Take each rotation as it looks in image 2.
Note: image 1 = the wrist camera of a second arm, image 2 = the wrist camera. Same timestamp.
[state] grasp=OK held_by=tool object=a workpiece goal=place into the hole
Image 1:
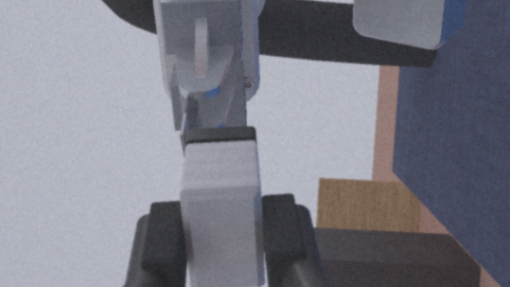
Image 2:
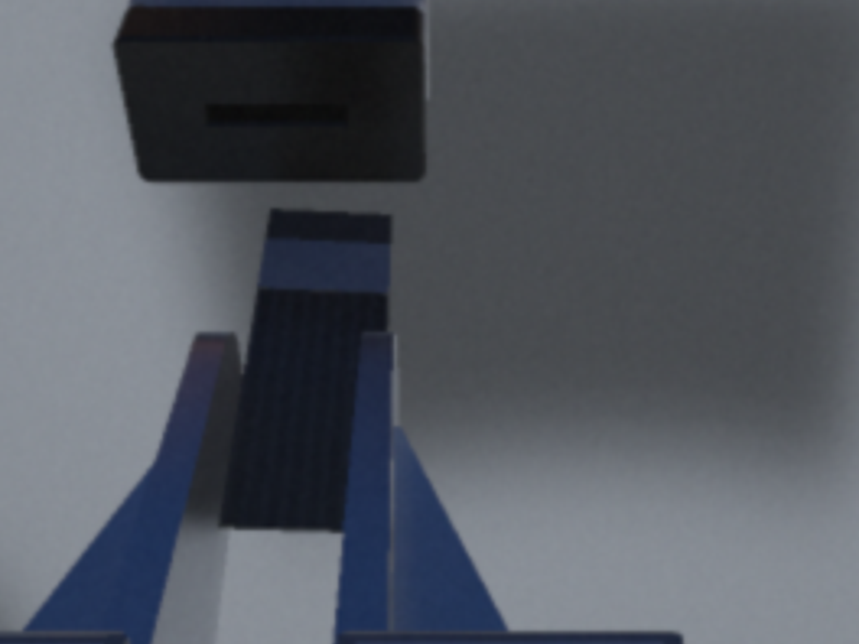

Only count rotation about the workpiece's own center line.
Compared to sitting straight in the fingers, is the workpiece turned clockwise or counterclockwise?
Clockwise
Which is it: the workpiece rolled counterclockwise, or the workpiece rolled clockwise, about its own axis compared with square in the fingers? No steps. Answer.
Clockwise
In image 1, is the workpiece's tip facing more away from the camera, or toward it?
Toward
